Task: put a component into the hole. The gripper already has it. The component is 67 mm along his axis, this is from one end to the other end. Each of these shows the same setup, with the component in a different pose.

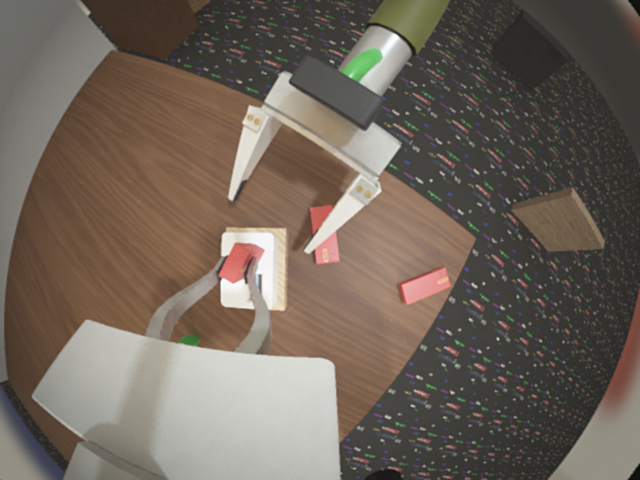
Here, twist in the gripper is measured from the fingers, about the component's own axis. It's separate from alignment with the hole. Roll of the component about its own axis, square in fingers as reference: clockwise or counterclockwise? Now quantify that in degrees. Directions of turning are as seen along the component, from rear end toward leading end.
Clockwise, 26.9 degrees

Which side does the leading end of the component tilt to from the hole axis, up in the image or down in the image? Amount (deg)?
Up, 2.2 degrees

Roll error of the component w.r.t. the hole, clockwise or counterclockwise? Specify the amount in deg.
Clockwise, 26.9 degrees

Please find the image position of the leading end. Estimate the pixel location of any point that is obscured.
[253, 258]

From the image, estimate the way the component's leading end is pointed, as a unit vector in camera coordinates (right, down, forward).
[-0.03, 0.02, 1.00]

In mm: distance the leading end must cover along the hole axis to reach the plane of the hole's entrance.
Hard to tell from nearly end-on: probably 0 to 25 mm. A side view would settle it.

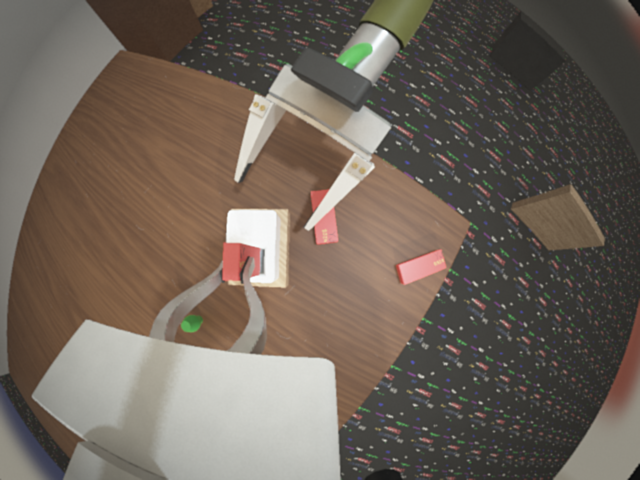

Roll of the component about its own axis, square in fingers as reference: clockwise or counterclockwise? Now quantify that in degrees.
0.0 degrees

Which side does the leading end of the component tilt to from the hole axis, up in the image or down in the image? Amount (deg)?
0.0 degrees

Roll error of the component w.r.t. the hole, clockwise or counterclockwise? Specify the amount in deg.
0.0 degrees

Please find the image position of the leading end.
[253, 261]

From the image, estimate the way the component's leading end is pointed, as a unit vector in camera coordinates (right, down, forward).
[0.00, 0.08, 1.00]

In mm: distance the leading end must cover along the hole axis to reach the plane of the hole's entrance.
Hard to tell from nearly end-on: probably 14 to 41 mm. A side view would settle it.

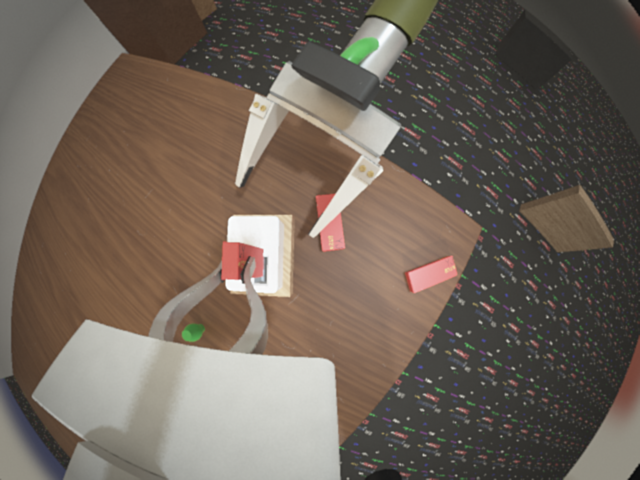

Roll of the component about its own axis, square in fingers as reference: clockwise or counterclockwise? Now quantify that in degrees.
0.0 degrees

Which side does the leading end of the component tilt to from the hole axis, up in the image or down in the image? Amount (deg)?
Down, 0.7 degrees

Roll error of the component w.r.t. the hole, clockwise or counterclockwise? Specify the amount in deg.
0.0 degrees

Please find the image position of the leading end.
[257, 262]

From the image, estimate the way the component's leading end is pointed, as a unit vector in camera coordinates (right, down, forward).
[0.06, 0.10, 0.99]

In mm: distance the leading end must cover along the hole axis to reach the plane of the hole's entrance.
Hard to tell from nearly end-on: probably 3 to 28 mm. A side view would settle it.

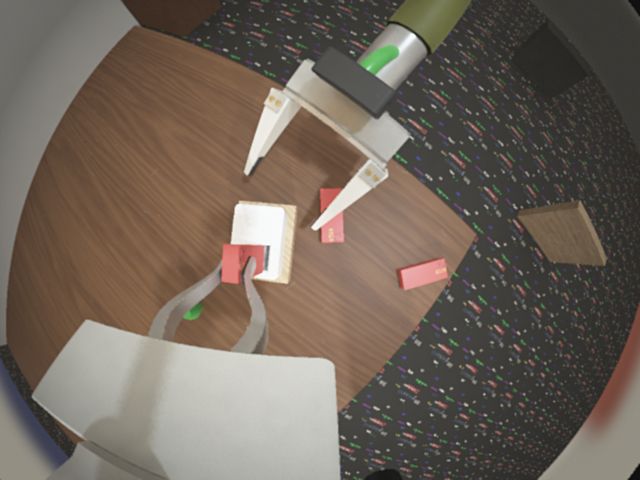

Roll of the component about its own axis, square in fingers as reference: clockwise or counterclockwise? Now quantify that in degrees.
Clockwise, 2.9 degrees

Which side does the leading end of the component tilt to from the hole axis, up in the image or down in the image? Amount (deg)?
Down, 0.5 degrees

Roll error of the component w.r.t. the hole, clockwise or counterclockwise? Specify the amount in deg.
Counterclockwise, 2.0 degrees

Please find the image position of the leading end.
[257, 258]

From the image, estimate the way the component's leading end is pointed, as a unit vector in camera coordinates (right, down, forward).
[0.07, 0.02, 1.00]

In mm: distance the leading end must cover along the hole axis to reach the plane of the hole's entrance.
Hard to tell from nearly end-on: probably 16 to 42 mm. A side view would settle it.

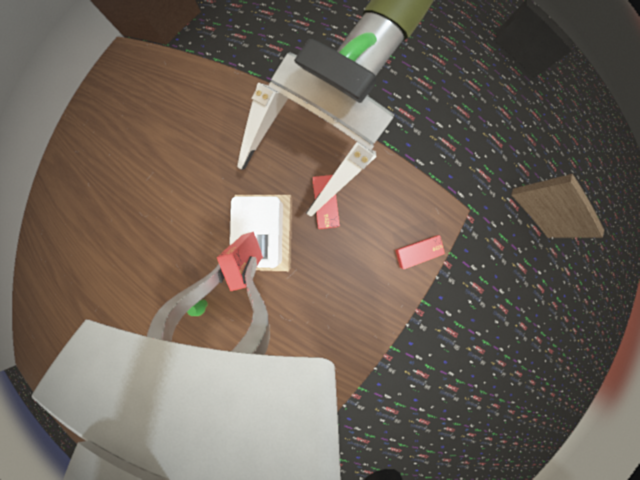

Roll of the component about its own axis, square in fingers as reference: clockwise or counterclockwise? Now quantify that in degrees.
Counterclockwise, 17.2 degrees

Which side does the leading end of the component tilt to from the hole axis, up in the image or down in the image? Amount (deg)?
Up, 15.0 degrees

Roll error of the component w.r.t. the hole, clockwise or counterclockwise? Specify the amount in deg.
Counterclockwise, 17.4 degrees

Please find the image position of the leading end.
[252, 245]

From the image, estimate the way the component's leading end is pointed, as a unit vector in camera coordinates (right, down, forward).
[-0.01, -0.26, 0.97]

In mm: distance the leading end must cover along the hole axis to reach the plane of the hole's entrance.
Hard to tell from nearly end-on: probably 24 to 51 mm. A side view would settle it.

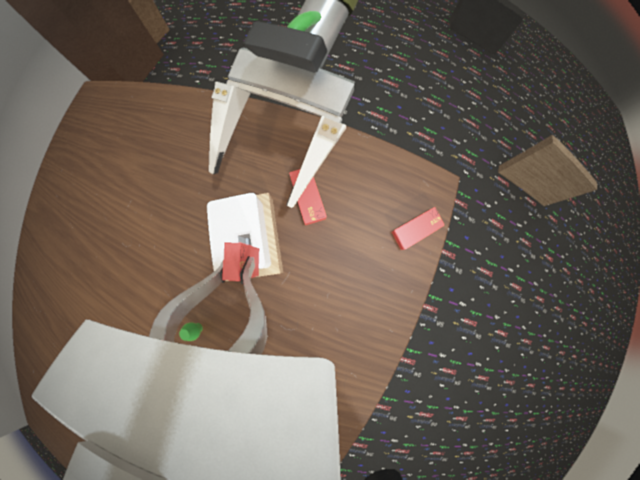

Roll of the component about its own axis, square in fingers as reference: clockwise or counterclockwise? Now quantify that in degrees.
Clockwise, 0.6 degrees

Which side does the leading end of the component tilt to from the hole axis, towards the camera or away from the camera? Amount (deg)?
Away, 1.0 degrees

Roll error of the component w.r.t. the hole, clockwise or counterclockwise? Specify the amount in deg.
Clockwise, 11.2 degrees

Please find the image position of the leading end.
[253, 261]

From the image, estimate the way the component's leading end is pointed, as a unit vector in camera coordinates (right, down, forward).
[-0.02, 0.09, 1.00]

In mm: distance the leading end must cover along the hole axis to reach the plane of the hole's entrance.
Hard to tell at this size: probably 0 to 22 mm. A closer look would help.

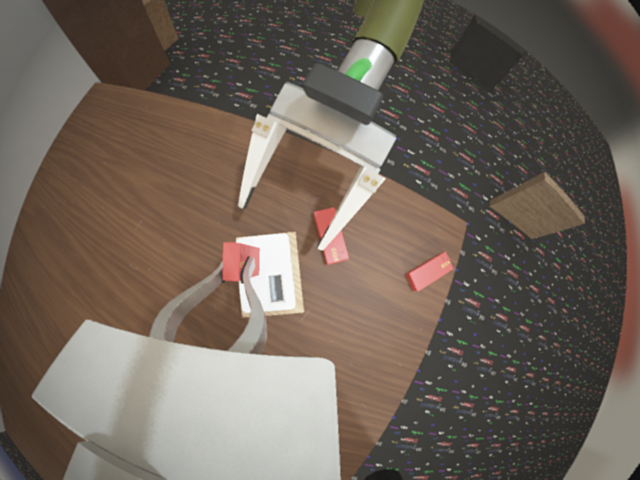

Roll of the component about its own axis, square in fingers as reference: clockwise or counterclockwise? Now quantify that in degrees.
0.0 degrees

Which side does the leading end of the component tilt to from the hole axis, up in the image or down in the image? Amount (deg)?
Up, 6.2 degrees

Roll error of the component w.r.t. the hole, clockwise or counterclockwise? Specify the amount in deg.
Clockwise, 7.4 degrees

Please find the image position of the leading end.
[253, 261]

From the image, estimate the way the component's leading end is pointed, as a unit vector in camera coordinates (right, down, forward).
[0.00, 0.08, 1.00]

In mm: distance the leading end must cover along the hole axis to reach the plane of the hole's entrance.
Hard to tell from nearly end-on: probably 4 to 29 mm. A side view would settle it.

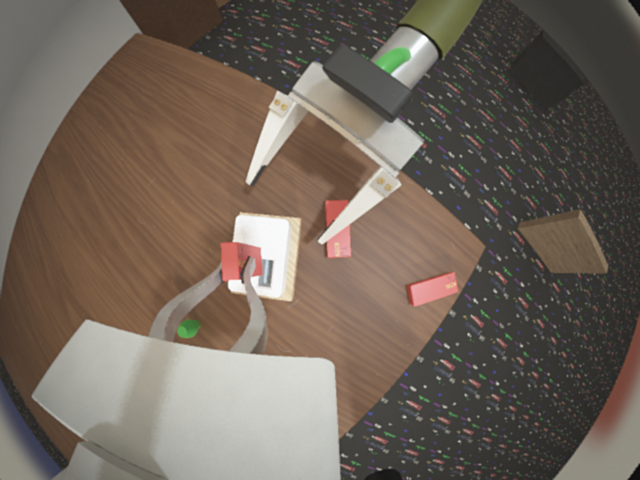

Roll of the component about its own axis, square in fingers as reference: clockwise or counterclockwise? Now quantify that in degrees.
Counterclockwise, 4.6 degrees

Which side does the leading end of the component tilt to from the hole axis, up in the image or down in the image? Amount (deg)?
Down, 0.3 degrees

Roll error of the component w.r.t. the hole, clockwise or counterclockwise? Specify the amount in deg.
Counterclockwise, 9.5 degrees

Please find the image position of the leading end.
[255, 261]

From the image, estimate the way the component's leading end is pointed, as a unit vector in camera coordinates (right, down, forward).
[0.04, 0.09, 1.00]

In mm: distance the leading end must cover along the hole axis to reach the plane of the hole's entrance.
Hard to tell from nearly end-on: probably 0 to 22 mm. A side view would settle it.
